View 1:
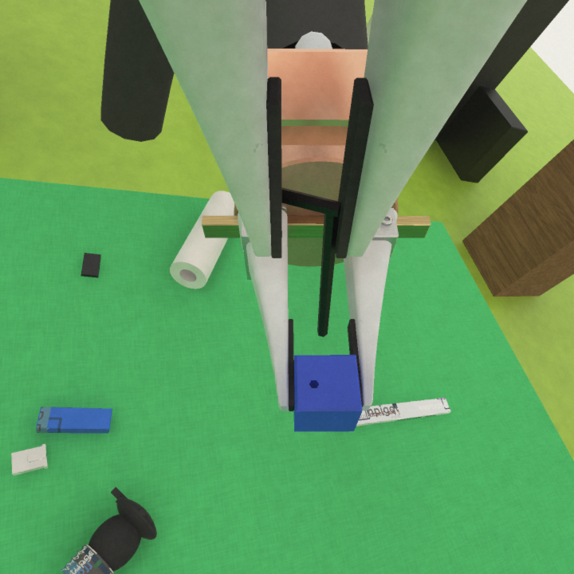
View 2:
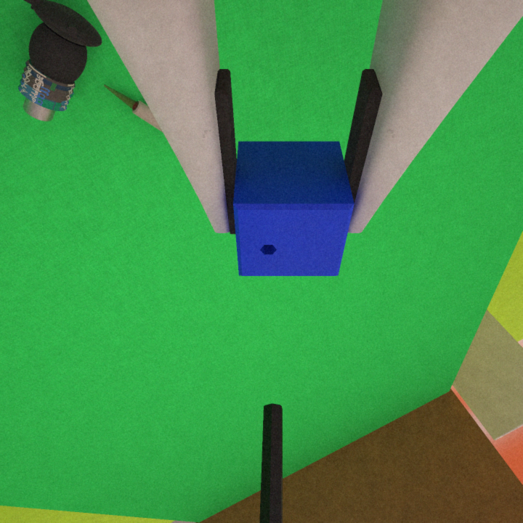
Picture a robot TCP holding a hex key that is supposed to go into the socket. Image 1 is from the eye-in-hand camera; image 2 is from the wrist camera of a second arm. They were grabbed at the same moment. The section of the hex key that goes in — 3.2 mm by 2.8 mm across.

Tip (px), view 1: [322, 332]
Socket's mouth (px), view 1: [314, 384]
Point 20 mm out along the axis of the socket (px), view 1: [317, 359]
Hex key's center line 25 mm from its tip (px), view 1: [326, 283]
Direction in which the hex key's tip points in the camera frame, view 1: [0.02, 0.59, 0.81]
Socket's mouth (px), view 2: [268, 249]
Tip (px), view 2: [273, 406]
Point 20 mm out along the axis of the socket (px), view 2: [269, 328]
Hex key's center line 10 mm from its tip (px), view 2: [271, 478]
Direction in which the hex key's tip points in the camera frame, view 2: [0.03, -0.75, 0.66]
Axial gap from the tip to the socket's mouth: 35.1 mm
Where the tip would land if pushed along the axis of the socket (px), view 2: [270, 245]
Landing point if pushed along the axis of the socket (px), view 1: [315, 380]

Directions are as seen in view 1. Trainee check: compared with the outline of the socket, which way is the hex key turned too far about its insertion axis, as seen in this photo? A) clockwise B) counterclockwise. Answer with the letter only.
A

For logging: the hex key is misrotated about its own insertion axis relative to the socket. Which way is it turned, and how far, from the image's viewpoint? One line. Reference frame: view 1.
clockwise 22.0 degrees

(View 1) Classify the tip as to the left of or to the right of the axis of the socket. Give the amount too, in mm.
0.3 mm right

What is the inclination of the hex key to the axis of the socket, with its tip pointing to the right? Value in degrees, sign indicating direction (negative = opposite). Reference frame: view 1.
1.9

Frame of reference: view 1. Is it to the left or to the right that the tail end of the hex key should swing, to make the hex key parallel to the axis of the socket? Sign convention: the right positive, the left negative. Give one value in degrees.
1.9

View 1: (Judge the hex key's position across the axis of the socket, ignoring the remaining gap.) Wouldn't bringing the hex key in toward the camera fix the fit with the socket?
Yes

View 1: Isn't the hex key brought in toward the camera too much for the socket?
No
